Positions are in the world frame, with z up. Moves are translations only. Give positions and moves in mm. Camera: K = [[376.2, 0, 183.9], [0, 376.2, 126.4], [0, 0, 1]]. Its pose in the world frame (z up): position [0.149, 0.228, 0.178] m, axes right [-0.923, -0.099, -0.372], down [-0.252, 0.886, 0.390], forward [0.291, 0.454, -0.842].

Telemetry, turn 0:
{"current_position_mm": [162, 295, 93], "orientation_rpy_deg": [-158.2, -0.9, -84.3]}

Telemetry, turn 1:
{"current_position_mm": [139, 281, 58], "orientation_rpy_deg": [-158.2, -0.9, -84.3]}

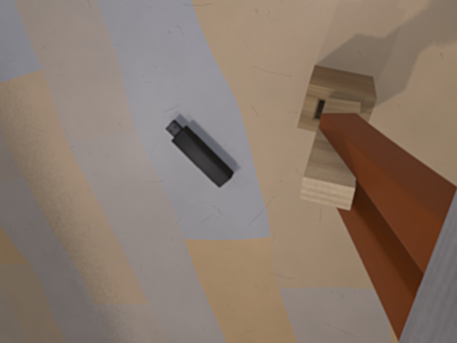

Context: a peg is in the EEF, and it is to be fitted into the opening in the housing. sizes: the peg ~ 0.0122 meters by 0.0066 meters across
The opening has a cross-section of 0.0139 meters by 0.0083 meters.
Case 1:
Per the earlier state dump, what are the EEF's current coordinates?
[139, 281, 58]
